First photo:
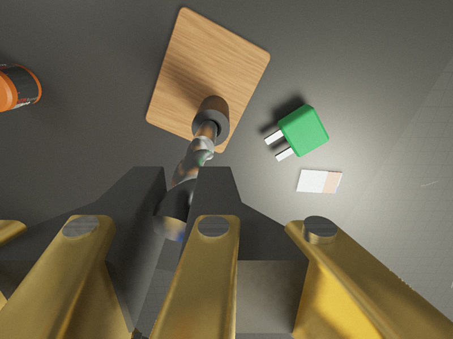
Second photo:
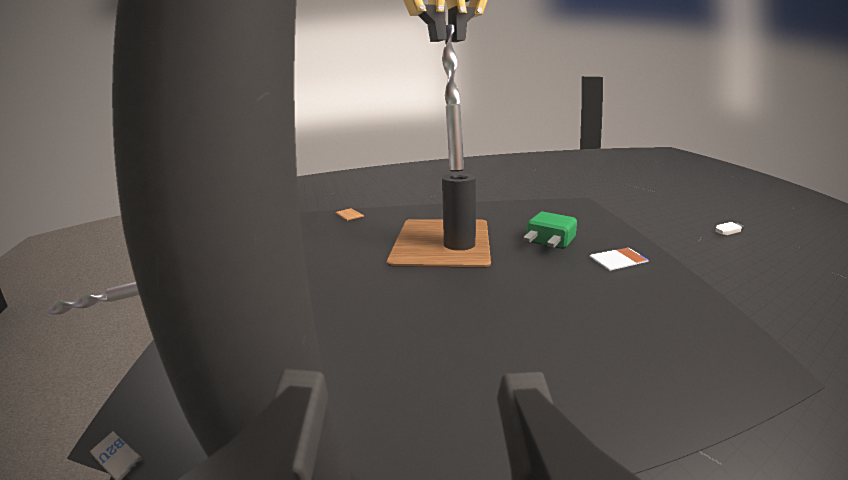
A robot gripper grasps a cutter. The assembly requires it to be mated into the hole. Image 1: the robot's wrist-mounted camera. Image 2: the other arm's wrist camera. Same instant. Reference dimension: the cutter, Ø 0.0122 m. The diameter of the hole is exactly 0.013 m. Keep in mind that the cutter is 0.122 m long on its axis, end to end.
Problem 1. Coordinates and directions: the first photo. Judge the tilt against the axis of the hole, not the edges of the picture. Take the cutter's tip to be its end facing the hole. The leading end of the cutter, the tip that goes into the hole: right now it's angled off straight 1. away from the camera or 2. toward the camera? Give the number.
1
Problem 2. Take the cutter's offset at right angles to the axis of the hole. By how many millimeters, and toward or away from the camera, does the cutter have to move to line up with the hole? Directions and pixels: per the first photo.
1.3 mm away from the camera.
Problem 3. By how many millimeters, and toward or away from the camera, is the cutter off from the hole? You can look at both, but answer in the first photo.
1.3 mm toward the camera.
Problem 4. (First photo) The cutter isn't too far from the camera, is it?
No, it isn't.
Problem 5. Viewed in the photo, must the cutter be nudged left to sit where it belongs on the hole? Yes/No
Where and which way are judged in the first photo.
No
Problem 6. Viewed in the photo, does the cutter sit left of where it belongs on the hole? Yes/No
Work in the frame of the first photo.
Yes
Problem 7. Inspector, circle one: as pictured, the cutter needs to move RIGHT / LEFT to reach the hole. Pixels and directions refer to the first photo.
Right
